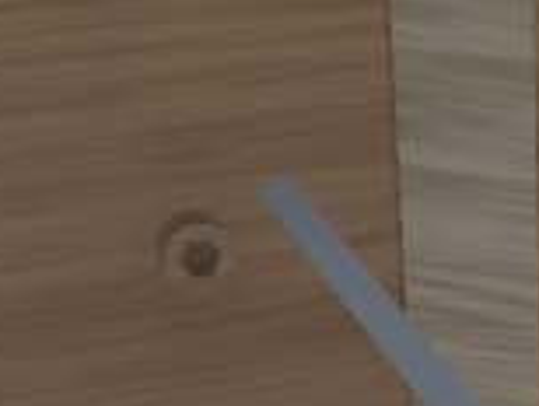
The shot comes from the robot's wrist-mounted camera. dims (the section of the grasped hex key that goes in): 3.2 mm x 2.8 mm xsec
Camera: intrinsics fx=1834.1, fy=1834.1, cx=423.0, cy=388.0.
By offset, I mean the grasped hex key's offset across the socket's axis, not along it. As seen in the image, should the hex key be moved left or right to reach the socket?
Left

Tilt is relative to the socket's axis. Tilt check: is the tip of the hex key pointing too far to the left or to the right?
left

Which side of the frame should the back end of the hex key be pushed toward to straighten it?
Left

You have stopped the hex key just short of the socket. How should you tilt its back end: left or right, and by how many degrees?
Left, 4°

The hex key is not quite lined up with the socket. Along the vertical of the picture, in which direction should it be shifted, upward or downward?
Downward

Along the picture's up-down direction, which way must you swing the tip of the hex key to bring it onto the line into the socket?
Downward

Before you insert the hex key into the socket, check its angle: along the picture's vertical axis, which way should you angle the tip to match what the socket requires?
Down

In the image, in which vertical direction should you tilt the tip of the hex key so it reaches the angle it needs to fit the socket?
Down
